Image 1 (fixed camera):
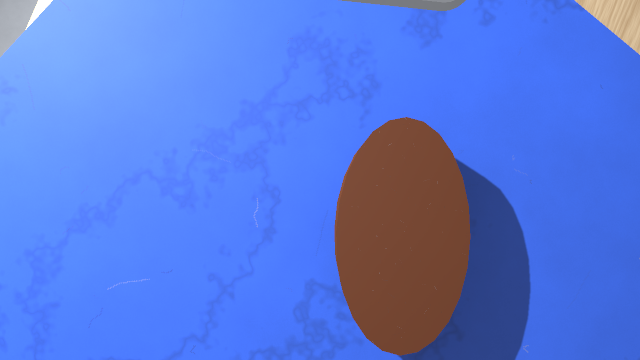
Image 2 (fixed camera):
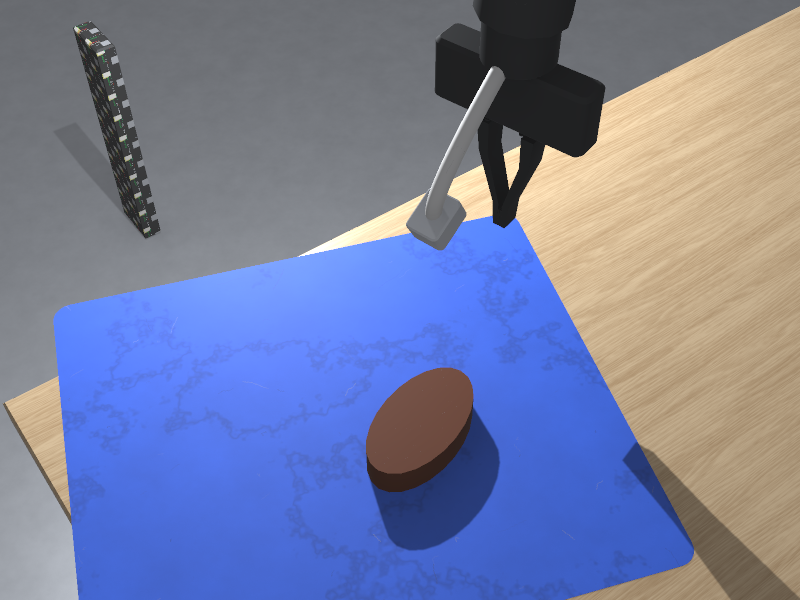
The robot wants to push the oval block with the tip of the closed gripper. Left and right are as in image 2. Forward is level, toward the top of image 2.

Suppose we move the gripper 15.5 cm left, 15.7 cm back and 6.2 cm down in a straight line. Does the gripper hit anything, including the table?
No
